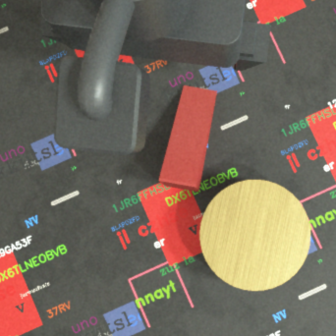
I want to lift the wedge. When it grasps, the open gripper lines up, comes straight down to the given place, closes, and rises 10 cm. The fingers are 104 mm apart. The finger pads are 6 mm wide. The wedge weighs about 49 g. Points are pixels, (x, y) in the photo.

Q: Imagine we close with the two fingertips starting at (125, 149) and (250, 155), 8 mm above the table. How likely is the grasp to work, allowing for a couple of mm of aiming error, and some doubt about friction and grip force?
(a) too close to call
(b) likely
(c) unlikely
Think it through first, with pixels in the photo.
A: Way in: clear.
The fingers overlap it by 21 mm from their tips.
Width at the pads: 29 mm
Once gripped, the pads press on it about 5° from head-on.
Weight: about 49 g
Center of mass: (187, 150), 1 mm horizontally from the middle of where it's gripped
The pads can hold that.
Answer: b
